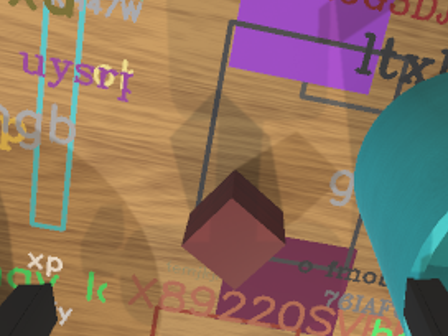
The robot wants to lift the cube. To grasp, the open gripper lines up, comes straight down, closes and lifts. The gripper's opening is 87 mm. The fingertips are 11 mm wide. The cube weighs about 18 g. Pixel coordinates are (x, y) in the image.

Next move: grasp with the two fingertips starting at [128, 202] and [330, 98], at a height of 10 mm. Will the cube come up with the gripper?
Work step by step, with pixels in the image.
Way in: clear.
Between the pads: nothing. They close 5 mm to the side of it.
Answer: No
